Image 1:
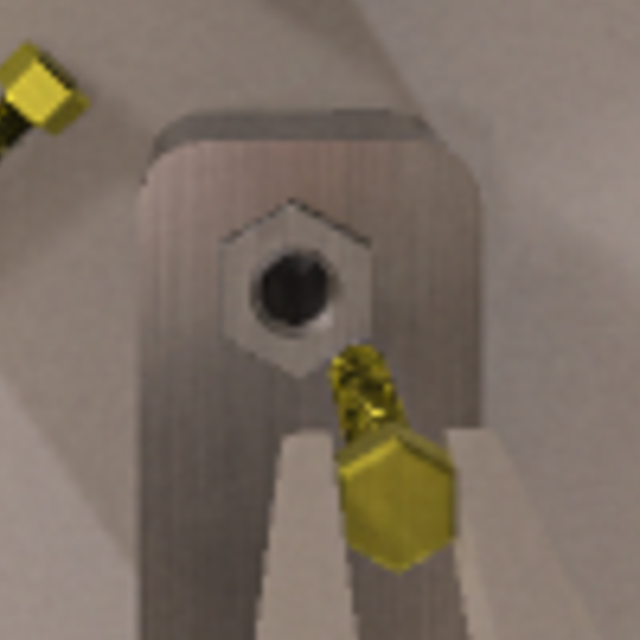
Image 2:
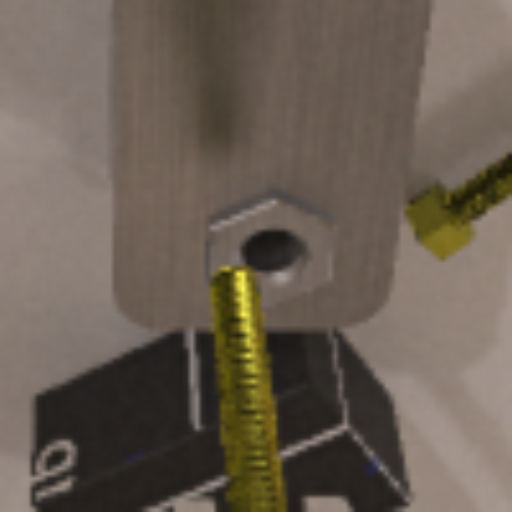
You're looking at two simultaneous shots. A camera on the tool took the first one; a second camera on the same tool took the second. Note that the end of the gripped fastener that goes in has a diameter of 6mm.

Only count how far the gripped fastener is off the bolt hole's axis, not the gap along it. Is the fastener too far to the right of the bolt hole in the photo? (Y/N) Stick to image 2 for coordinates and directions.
N
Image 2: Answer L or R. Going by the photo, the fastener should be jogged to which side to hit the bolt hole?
R
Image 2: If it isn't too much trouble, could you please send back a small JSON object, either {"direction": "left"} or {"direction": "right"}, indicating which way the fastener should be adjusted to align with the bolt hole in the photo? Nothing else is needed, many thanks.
{"direction": "right"}
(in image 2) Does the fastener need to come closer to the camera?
No.
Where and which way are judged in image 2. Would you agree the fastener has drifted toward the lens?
Yes
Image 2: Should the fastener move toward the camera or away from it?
away
